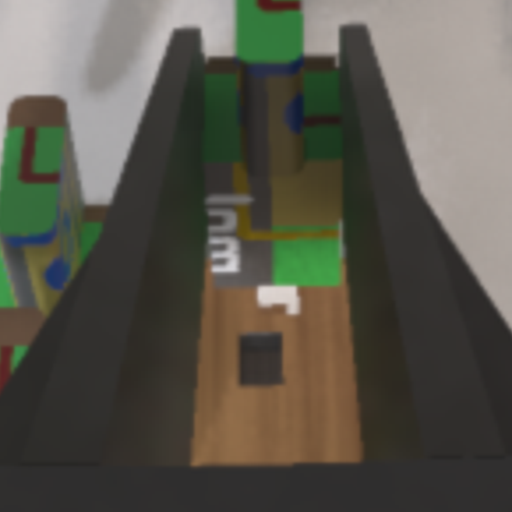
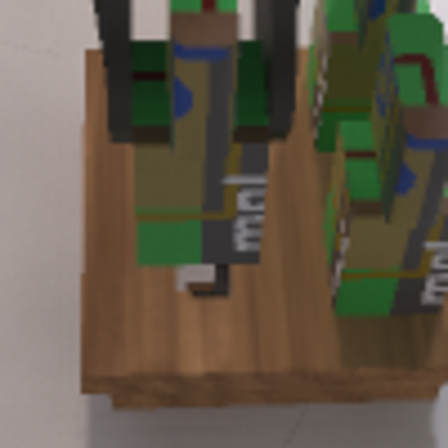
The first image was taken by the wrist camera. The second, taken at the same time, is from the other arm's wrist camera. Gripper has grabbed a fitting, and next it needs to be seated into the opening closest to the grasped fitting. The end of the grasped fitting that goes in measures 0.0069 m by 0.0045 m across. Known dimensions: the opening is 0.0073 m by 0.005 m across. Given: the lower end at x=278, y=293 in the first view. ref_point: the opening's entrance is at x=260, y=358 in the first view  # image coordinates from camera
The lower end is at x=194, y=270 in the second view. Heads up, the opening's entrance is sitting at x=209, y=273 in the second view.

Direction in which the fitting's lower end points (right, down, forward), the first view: [-0.01, 0.66, 0.75]
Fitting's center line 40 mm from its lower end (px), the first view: x=270, y=63
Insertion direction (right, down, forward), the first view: [-0.01, 0.66, 0.75]
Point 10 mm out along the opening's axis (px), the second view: x=211, y=228
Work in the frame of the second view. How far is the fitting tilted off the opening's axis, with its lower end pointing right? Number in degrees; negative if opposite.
0
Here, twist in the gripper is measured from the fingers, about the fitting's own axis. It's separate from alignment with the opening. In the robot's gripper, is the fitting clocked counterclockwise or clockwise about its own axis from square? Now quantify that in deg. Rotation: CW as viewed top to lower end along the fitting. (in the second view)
0 degrees
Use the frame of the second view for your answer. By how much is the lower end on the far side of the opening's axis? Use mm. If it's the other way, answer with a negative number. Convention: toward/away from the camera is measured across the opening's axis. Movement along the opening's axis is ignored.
-4.7
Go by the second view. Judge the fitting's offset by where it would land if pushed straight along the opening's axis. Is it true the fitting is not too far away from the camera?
Yes
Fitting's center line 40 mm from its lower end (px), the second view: x=200, y=48
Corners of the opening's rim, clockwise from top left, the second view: x=189, y=250, x=227, y=249, x=230, y=295, x=191, y=296
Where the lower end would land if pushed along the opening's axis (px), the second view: x=193, y=302
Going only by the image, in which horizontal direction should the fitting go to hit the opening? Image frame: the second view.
Rightward
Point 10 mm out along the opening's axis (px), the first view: x=258, y=313
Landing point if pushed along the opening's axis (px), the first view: x=279, y=327
